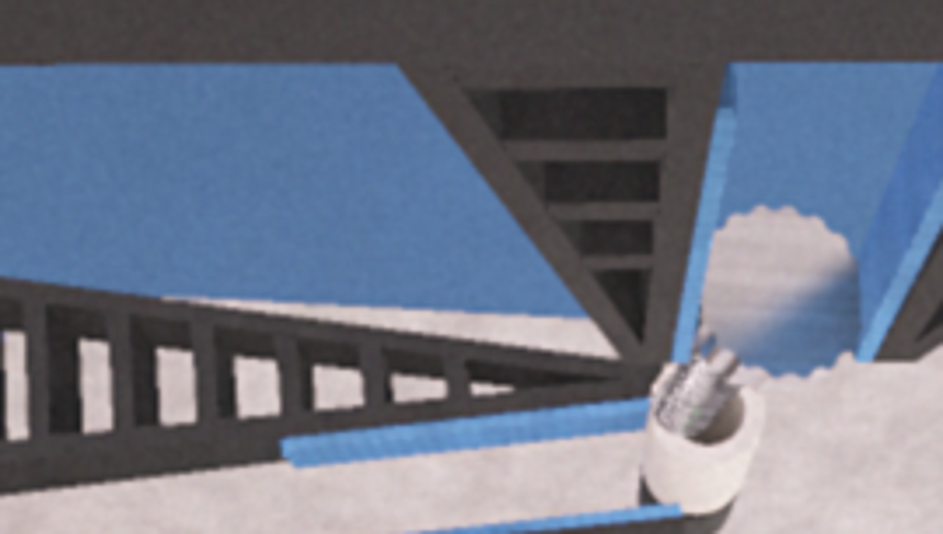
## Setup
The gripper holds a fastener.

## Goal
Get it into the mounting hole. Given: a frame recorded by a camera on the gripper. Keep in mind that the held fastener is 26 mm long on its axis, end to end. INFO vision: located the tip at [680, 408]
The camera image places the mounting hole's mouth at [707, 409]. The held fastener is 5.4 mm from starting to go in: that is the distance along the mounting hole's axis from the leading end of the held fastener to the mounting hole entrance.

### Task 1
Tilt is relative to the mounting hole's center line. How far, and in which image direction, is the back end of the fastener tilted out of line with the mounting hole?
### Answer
11° to the right
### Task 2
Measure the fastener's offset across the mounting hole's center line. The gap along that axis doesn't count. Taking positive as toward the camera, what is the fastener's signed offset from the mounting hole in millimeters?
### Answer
+2.1 mm
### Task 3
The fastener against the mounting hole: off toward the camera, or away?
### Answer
toward the camera
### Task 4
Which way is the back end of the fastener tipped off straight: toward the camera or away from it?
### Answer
The back end is tipped away from the camera.
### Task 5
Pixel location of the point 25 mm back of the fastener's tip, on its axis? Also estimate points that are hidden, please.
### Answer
[777, 297]
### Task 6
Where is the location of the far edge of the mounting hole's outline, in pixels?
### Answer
[715, 374]
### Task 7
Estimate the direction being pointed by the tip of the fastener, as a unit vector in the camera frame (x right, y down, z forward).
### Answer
[-0.22, 0.22, 0.95]
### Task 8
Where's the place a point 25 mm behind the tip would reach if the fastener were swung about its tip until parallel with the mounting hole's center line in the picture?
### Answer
[703, 294]
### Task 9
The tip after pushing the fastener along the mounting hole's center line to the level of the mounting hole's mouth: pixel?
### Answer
[676, 428]
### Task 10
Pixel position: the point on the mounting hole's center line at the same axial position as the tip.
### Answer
[712, 389]
